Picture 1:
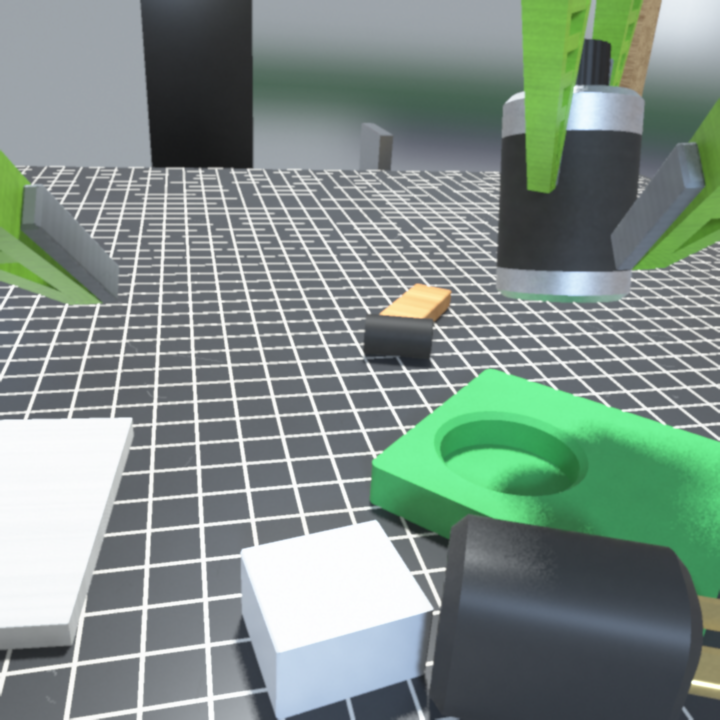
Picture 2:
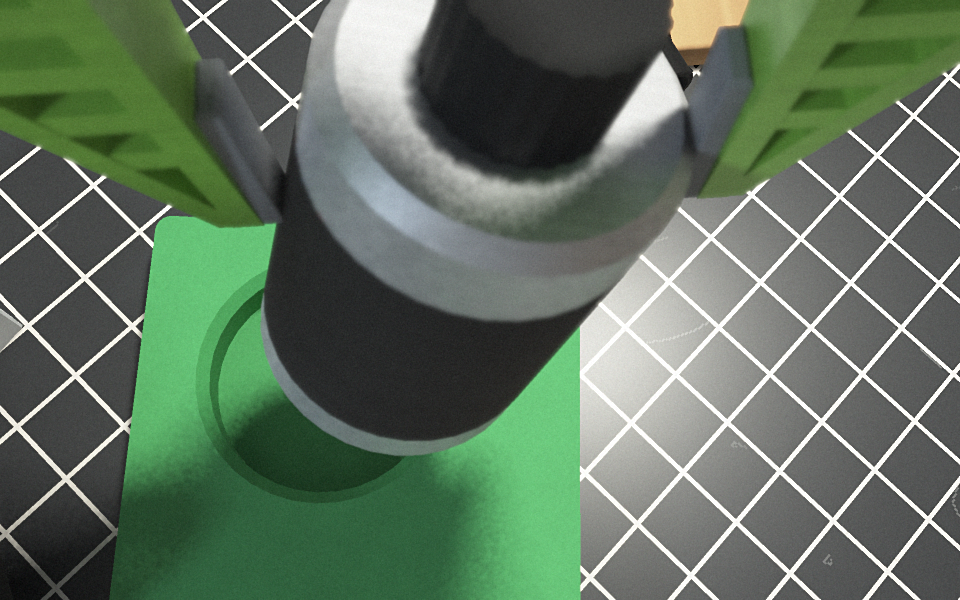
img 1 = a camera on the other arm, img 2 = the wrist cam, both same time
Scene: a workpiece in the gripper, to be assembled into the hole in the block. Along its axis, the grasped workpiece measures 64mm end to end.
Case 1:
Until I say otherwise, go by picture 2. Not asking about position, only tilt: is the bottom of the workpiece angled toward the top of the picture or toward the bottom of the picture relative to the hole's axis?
Down
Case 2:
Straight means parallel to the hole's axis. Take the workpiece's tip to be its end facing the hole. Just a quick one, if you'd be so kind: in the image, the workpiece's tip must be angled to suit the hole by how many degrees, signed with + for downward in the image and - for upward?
-10°
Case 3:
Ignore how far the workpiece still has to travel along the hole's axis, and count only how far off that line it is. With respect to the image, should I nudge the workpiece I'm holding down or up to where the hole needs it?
up
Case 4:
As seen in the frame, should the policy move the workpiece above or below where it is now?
Above
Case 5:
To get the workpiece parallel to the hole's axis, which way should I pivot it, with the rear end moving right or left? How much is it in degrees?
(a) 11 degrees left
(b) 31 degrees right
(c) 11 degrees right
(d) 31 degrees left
a
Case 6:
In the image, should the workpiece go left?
Yes
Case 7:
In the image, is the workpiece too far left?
No
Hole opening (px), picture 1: [510, 449]
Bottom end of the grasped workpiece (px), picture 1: [560, 296]
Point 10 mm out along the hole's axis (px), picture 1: [515, 419]
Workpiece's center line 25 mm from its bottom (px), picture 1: [566, 202]
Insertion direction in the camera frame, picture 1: [-0.06, 0.90, 0.43]
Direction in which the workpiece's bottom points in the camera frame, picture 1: [-0.01, 0.98, 0.18]
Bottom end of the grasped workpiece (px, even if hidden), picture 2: [396, 330]
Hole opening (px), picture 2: [324, 375]
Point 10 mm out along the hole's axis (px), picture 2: [320, 362]
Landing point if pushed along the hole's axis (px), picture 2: [394, 392]
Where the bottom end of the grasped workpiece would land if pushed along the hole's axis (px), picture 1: [534, 434]
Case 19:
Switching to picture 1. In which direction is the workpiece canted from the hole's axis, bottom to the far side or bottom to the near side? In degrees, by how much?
14 degrees to the near side
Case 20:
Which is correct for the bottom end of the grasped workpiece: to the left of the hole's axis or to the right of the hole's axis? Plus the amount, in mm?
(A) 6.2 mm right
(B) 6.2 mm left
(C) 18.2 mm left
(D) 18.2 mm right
A
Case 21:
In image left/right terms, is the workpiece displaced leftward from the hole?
No
